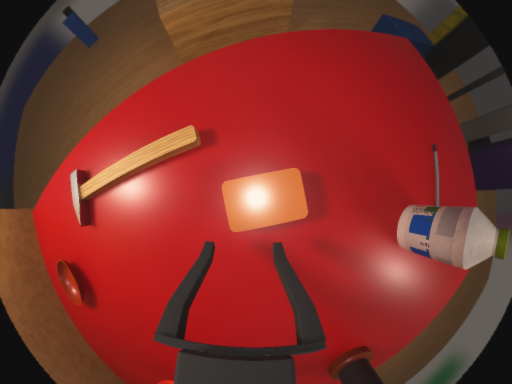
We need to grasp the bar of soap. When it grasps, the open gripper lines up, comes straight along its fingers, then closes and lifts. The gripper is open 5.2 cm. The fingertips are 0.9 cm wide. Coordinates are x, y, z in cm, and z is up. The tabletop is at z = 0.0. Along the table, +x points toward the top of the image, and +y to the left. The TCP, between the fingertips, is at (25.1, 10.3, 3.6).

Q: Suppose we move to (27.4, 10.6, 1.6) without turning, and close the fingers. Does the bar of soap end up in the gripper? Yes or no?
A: No

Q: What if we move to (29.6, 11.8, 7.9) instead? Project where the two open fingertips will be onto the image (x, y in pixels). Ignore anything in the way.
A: (176, 194) and (256, 195)

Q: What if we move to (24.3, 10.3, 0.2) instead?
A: (222, 243) and (269, 244)

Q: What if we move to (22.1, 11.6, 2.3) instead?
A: (206, 269) and (257, 271)

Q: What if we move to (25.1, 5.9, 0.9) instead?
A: (262, 238) and (311, 237)

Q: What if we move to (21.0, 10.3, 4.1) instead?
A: (215, 287) and (272, 288)
